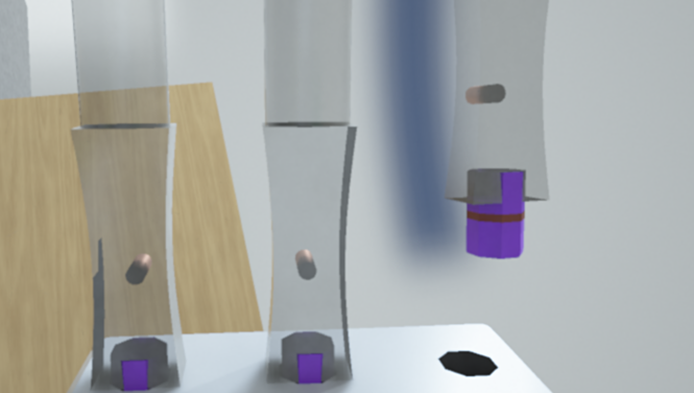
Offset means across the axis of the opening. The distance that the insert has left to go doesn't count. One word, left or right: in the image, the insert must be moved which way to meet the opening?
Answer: left

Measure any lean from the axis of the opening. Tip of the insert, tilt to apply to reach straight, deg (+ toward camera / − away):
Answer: -4.4°

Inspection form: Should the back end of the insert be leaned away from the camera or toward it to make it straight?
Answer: The back end should be leaned 4.4° toward the camera.

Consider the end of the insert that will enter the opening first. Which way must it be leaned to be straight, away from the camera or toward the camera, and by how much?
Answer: Away from the camera, 4.4°

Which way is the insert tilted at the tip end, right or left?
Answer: Right

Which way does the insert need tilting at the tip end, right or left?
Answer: Left

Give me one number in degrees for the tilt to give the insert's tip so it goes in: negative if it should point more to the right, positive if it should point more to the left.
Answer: +2.0°

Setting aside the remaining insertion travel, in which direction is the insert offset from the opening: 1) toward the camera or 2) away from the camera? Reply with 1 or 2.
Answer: 2

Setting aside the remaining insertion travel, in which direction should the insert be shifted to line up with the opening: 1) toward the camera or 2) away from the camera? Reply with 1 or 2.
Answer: 1

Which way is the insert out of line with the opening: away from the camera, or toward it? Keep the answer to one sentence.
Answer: It is out of line away from the camera.
